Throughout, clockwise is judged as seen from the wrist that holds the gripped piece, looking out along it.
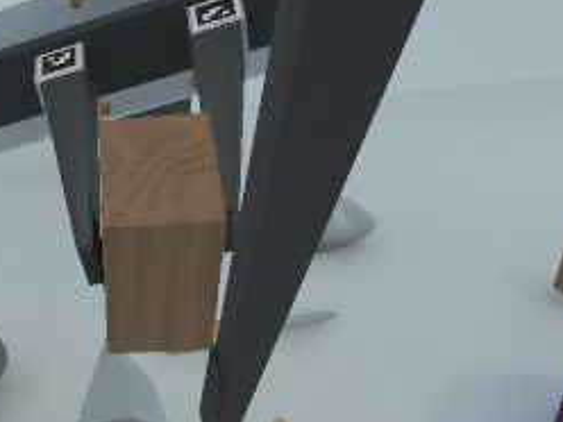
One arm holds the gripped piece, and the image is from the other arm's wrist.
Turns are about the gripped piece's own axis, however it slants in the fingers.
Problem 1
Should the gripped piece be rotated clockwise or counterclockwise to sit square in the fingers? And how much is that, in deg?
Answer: Clockwise, 12.7 degrees
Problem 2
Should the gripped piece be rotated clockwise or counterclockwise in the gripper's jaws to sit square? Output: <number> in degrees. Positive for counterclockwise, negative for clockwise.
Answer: -12.7
